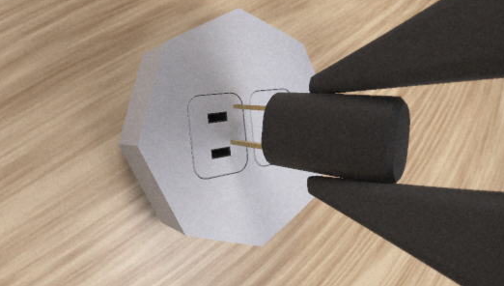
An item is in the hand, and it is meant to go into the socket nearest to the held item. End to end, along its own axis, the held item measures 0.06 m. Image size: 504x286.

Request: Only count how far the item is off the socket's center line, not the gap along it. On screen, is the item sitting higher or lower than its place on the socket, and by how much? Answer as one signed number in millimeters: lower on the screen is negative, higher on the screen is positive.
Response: +3.7 mm
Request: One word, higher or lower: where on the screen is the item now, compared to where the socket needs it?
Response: higher
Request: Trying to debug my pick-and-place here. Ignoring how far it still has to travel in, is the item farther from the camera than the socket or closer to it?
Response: Farther
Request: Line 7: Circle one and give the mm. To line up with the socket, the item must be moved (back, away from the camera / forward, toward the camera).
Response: Forward, toward the camera, 5.9 mm
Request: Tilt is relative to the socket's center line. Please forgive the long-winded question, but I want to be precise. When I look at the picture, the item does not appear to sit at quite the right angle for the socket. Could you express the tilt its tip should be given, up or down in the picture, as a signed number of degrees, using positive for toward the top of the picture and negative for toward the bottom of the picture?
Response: -6°
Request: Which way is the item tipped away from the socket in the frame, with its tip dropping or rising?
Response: rising
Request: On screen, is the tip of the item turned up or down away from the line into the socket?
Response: up
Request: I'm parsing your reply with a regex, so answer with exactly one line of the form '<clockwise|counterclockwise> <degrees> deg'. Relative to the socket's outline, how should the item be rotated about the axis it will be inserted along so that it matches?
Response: counterclockwise 9 deg
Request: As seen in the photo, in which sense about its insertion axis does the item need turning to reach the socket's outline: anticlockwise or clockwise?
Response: anticlockwise
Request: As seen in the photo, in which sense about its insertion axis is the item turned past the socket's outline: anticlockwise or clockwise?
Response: clockwise
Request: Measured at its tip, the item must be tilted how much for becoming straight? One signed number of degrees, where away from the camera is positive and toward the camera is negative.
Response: +13°
